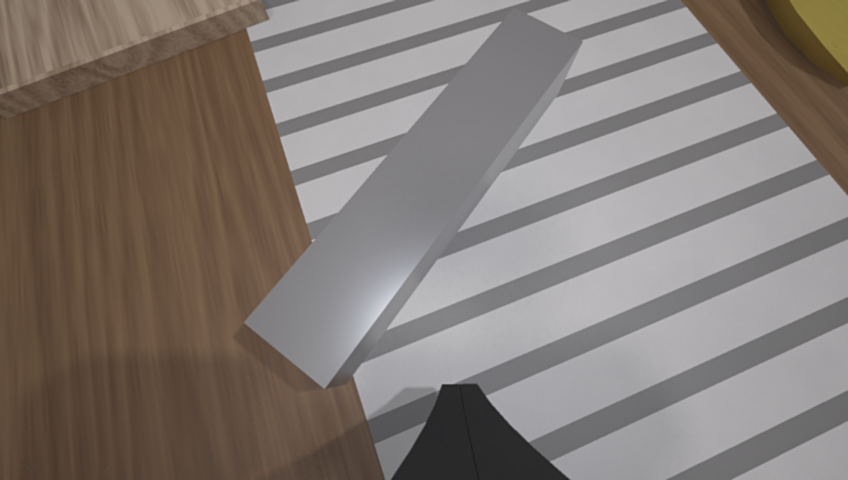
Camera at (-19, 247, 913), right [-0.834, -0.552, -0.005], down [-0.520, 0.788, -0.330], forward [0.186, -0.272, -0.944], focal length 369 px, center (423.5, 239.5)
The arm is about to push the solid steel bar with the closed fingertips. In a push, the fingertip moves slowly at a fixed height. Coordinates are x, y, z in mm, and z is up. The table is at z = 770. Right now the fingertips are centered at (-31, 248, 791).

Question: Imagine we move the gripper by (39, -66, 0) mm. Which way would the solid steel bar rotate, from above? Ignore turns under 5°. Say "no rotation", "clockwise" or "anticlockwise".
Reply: no rotation

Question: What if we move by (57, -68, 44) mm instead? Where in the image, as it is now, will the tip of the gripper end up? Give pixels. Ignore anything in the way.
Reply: (427, 56)

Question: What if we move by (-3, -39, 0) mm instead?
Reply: (528, 295)

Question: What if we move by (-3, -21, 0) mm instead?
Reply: (500, 341)

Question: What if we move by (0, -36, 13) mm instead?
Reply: (525, 290)

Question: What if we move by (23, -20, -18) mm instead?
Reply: (432, 308)

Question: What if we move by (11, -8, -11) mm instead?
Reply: (441, 354)
